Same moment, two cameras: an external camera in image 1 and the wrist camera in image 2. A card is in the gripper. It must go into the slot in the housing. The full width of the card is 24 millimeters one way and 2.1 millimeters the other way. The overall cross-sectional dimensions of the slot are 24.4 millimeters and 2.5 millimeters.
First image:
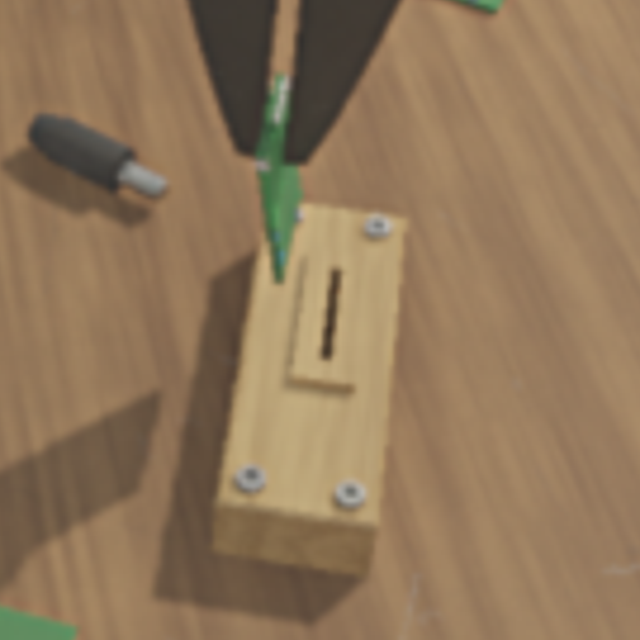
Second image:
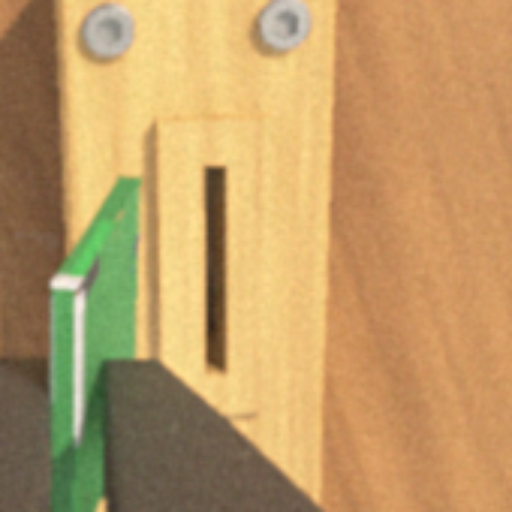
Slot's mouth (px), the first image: [331, 313]
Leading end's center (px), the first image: [288, 239]
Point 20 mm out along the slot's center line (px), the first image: [341, 243]
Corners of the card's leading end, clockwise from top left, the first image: [292, 195], [303, 196], [284, 285], [273, 284]
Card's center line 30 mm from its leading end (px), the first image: [272, 124]
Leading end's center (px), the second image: [127, 293]
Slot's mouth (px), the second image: [215, 273]
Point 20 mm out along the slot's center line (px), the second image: [235, 339]
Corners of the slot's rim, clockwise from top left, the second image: [203, 165], [227, 165], [226, 374], [204, 375]
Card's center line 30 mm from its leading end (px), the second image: [69, 422]
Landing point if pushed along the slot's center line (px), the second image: [123, 247]
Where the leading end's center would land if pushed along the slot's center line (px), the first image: [282, 293]
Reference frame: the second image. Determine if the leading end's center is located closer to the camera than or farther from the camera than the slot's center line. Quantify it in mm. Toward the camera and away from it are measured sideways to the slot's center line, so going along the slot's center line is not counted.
Closer, 5 mm
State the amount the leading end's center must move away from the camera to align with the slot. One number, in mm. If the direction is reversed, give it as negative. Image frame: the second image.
5
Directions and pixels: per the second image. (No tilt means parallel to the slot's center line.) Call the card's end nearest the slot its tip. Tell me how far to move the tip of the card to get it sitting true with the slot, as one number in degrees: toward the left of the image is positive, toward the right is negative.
10°
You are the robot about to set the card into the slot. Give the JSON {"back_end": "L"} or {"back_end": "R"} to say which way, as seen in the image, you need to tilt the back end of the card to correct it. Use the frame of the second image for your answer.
{"back_end": "R"}
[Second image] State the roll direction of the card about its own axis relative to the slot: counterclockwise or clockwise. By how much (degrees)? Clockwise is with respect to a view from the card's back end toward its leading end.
Clockwise, 3°
